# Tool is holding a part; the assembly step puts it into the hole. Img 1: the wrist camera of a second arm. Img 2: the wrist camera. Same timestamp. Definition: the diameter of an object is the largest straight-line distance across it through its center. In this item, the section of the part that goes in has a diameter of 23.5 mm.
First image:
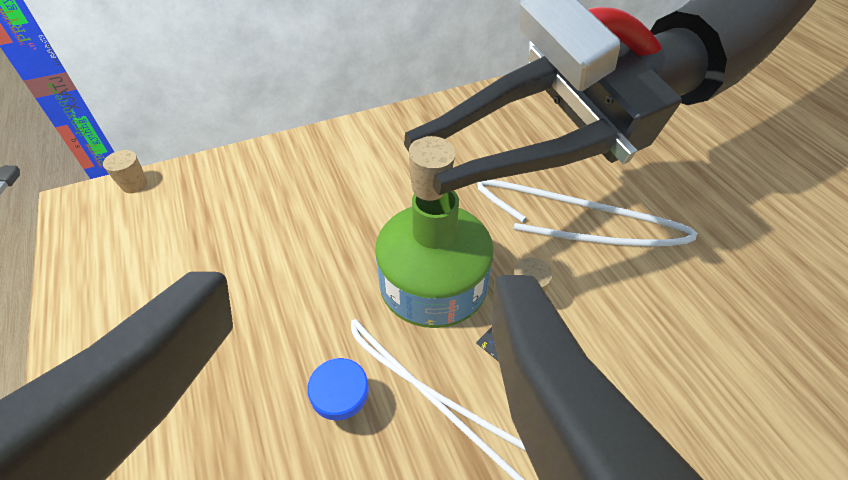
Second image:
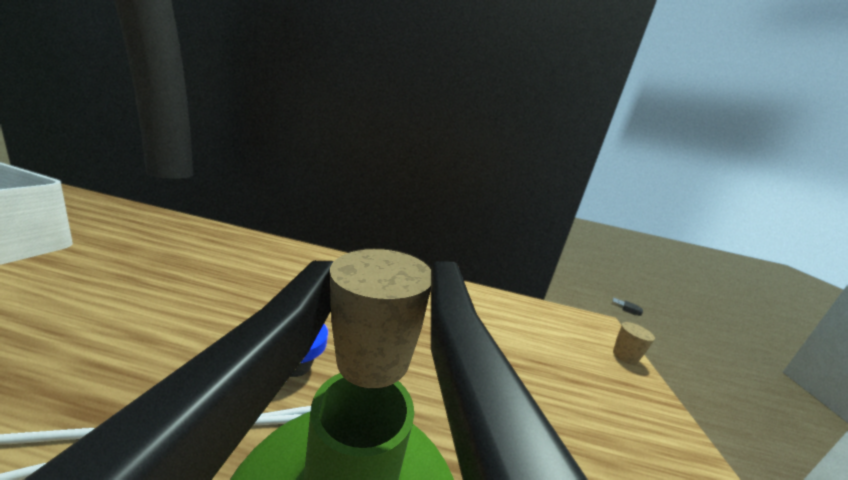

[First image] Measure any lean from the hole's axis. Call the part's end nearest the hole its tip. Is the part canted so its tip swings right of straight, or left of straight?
Left
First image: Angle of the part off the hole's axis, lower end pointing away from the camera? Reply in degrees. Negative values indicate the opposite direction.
2.0
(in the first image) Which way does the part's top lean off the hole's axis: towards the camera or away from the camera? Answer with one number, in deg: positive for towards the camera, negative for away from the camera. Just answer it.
2.0
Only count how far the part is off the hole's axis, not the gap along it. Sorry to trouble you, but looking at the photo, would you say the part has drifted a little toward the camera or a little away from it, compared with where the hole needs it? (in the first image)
toward
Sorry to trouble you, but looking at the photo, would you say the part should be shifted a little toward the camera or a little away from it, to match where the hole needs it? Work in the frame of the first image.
away
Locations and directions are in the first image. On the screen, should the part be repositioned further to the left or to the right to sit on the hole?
It should be repositioned further to the right.
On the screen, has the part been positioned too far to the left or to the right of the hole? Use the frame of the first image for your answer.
It has been positioned too far to the left.
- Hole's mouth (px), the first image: x=435, y=200
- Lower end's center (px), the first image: x=429, y=187
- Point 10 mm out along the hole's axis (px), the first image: x=435, y=188
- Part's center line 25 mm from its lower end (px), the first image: x=431, y=155
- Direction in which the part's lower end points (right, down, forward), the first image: [-0.05, 0.61, 0.79]
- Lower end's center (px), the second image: x=373, y=359
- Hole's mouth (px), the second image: x=364, y=406
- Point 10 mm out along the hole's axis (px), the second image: x=369, y=378
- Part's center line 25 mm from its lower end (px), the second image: x=382, y=279
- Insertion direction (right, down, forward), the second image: [-0.19, 0.92, 0.34]
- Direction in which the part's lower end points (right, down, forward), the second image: [-0.14, 0.92, 0.37]
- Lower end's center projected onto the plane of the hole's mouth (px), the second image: x=367, y=393
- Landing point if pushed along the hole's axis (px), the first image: x=429, y=202
